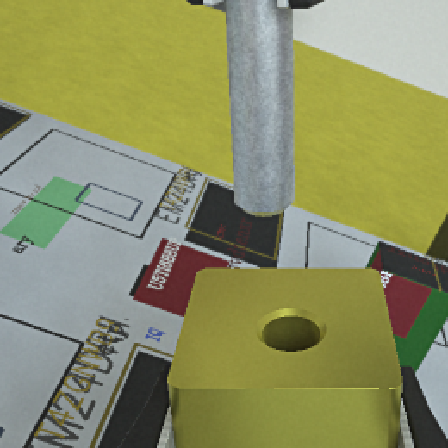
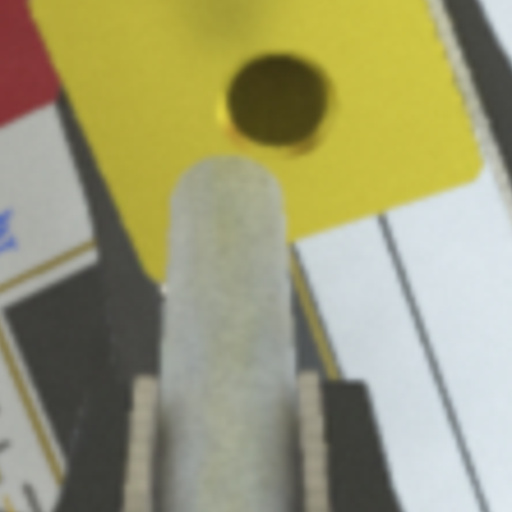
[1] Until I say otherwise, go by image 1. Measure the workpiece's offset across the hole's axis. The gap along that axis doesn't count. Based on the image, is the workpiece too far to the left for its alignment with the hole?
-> Yes
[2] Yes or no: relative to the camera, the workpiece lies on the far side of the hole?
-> Yes
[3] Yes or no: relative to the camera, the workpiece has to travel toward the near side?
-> Yes
